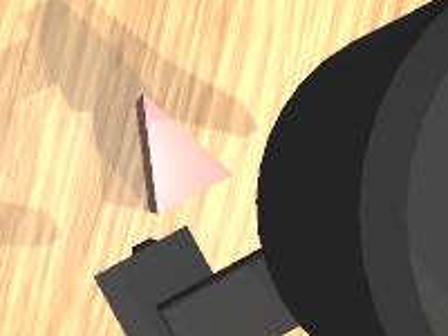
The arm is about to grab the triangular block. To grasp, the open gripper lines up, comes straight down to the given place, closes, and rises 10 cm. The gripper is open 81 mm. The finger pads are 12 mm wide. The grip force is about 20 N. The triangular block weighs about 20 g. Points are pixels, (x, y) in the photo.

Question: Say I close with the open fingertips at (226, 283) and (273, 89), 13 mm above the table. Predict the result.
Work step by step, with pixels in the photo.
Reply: Way in: clear.
Between the pads: nothing. They close 5 mm to the side of it.
Answer: The fingers miss it, and close on air.
